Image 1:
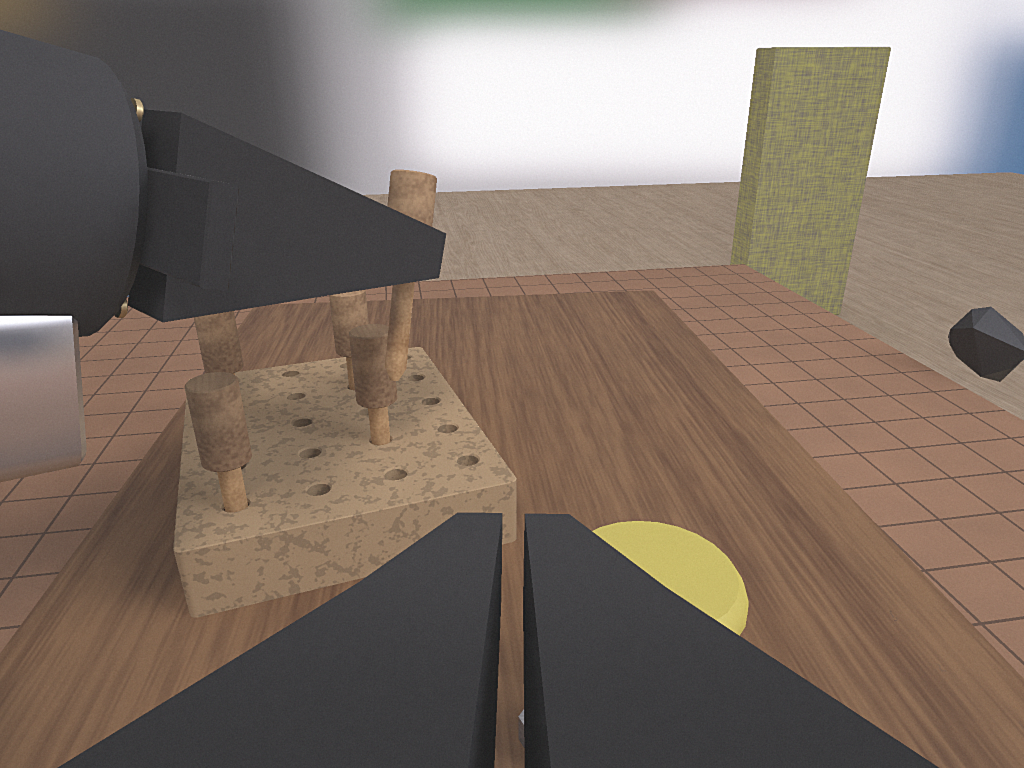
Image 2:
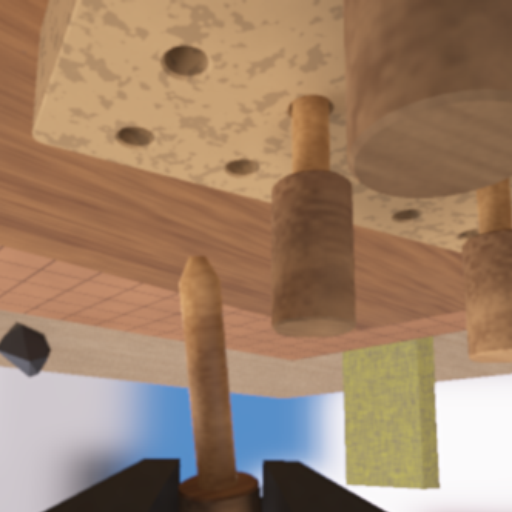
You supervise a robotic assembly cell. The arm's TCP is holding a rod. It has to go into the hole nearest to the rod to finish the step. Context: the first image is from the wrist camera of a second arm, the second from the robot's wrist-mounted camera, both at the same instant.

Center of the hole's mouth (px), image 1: (395, 473)
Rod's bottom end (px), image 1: (394, 380)
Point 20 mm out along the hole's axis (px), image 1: (391, 424)
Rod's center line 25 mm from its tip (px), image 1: (401, 308)
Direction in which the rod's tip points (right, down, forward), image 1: [-0.12, 0.98, 0.13]
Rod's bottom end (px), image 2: (197, 256)
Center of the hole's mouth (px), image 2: (186, 64)
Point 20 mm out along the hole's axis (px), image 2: (183, 167)
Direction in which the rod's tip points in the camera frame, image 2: [-0.09, -0.99, -0.12]
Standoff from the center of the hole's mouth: 34.4 mm
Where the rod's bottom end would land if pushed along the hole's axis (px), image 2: (201, 82)
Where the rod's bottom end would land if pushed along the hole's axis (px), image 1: (401, 465)
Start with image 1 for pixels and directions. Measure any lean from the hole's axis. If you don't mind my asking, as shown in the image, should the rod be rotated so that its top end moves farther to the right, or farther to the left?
Its top end should move 10° farther to the left.
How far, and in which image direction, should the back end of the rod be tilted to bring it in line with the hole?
10° to the left
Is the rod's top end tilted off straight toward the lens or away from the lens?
Away from the lens, 15 degrees.
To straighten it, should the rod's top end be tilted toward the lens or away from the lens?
Toward the lens, 15 degrees.
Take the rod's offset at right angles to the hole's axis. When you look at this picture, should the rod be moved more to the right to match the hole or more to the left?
left
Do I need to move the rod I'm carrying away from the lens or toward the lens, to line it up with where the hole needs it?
I need to move it toward the lens.
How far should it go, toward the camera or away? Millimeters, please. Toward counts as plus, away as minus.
+5.0 mm
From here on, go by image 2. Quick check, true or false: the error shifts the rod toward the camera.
False
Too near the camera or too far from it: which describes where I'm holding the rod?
Too far from it.
